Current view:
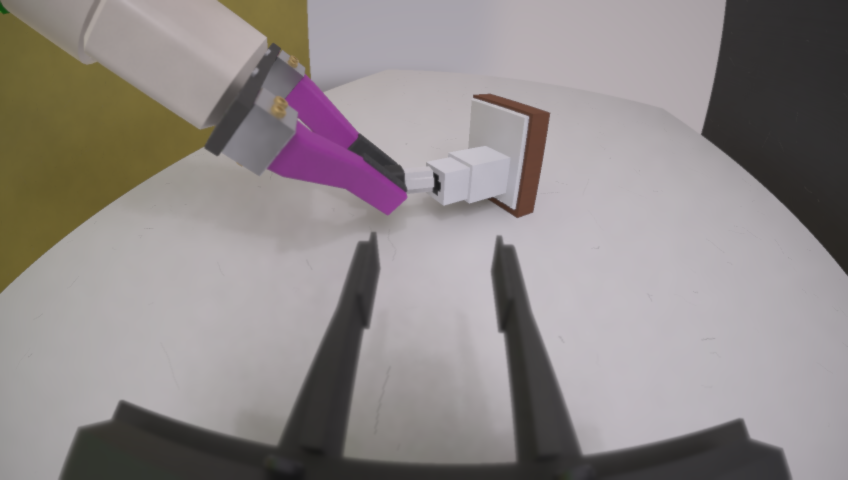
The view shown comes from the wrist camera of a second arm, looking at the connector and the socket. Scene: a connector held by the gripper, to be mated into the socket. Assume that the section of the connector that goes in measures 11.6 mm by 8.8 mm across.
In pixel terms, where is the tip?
[431, 178]
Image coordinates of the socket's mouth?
[434, 183]
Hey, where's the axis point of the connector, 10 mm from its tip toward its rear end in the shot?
[412, 180]
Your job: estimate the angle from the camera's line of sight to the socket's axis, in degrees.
59 degrees
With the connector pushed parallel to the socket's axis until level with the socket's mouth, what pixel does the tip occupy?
[436, 177]
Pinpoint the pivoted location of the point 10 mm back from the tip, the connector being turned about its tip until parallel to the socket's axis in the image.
[414, 182]
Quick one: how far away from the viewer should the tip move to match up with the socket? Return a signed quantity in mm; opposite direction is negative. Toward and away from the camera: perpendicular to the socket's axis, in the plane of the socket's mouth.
+3.3
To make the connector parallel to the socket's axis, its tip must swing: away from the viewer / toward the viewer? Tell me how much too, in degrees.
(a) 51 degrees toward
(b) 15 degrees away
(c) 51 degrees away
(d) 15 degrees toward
b
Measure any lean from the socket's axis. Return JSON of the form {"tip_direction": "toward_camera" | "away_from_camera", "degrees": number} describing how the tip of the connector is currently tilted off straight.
{"tip_direction": "toward_camera", "degrees": 15}
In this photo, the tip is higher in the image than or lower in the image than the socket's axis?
higher
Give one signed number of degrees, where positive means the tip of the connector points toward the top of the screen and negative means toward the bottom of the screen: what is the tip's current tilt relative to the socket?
-8
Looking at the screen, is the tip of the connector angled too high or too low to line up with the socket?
Too low
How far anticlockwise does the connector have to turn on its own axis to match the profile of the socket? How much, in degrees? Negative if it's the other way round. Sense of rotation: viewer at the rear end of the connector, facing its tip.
-2
